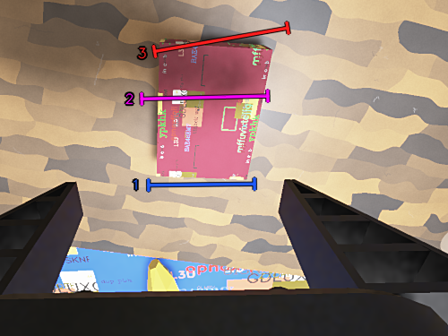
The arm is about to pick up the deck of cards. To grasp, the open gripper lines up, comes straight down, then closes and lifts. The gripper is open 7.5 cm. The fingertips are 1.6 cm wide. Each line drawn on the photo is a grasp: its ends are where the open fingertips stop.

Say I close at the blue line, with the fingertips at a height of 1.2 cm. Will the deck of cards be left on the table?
Yes
